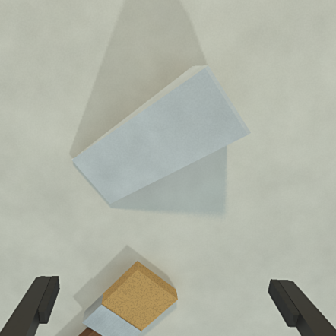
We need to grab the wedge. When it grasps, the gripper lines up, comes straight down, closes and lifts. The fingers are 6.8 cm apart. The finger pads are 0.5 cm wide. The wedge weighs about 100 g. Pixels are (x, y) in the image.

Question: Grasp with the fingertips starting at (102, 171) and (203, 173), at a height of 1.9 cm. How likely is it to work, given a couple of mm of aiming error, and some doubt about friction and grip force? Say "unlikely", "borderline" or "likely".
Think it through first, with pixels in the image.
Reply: Way in: clear.
The fingers overlap it by 0.6 cm from their tips.
They meet a corner or a slope.
That's too steep for friction to hold.
Answer: unlikely
